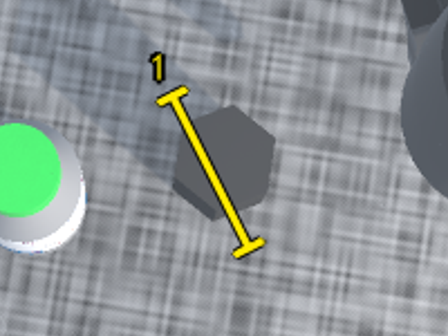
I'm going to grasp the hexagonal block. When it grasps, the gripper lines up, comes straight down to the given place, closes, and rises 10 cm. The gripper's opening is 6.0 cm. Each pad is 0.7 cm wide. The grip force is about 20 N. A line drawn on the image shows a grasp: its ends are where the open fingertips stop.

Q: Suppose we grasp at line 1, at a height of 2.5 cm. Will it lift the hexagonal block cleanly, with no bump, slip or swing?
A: Yes
